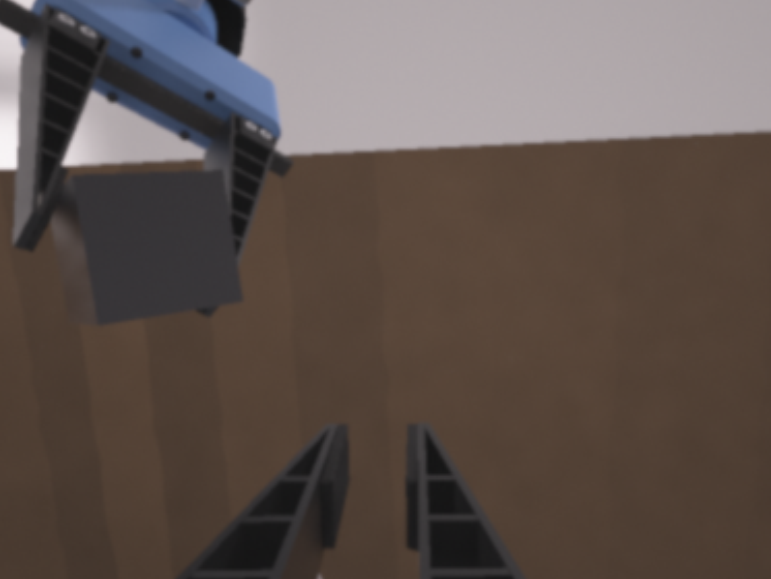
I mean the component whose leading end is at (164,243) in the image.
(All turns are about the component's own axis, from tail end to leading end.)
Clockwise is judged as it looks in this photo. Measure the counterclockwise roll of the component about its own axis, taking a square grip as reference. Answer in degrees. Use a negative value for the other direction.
30
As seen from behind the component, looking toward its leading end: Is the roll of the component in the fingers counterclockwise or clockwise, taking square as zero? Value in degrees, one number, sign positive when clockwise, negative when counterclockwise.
30
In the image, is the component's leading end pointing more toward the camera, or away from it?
toward
